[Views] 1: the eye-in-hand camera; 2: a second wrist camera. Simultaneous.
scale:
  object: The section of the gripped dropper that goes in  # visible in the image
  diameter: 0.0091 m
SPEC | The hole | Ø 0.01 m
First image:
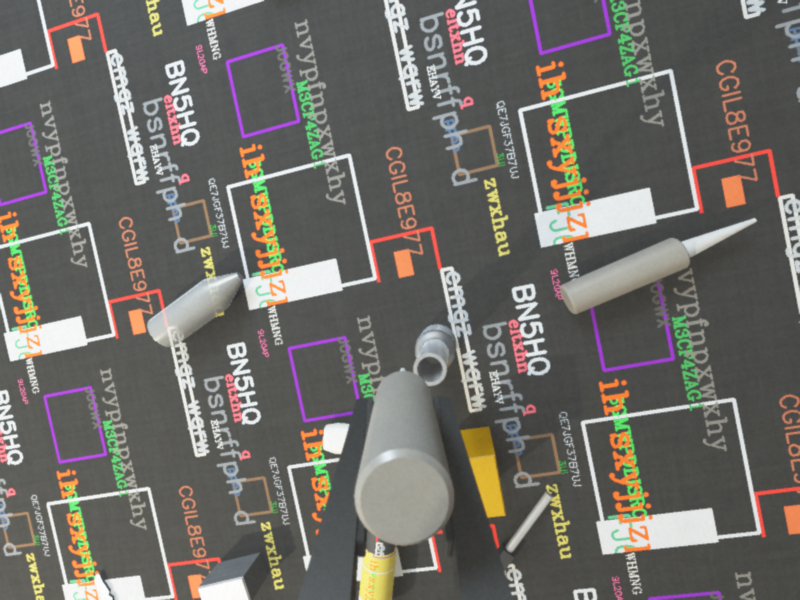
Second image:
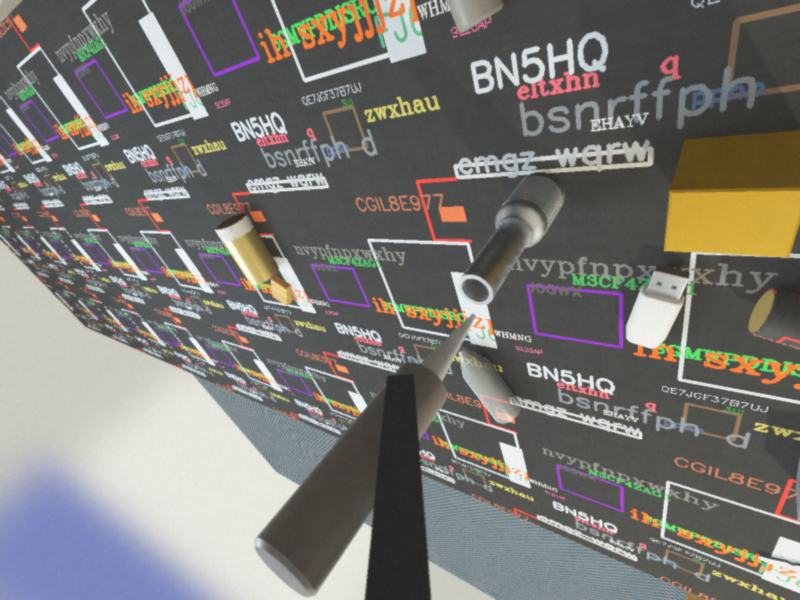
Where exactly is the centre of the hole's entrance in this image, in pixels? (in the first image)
x=429, y=369
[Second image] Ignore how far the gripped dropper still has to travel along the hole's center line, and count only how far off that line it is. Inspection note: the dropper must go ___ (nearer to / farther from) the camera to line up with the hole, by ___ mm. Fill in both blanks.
Nearer to, 9.2 mm
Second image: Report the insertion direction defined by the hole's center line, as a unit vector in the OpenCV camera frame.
[0.52, -0.62, 0.59]
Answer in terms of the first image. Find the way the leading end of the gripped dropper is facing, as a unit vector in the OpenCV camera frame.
[0.01, -0.06, 1.00]
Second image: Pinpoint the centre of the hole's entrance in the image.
x=475, y=290
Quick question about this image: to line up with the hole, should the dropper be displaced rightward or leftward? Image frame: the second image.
It should be displaced leftward.
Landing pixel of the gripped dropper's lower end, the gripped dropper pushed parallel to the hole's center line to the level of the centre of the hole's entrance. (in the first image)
x=403, y=369
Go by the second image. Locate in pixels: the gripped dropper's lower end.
x=473, y=315
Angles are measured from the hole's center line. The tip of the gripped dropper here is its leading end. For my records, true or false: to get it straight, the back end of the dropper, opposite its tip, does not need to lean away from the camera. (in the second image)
False
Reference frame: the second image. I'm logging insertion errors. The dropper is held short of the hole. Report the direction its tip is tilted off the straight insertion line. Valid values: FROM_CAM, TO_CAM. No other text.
FROM_CAM
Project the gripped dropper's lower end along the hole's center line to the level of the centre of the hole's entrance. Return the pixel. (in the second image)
x=475, y=312
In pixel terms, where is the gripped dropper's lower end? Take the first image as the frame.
x=403, y=370
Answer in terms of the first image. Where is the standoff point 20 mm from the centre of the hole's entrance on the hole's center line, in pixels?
x=426, y=382
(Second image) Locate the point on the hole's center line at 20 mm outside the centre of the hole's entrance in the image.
x=447, y=329
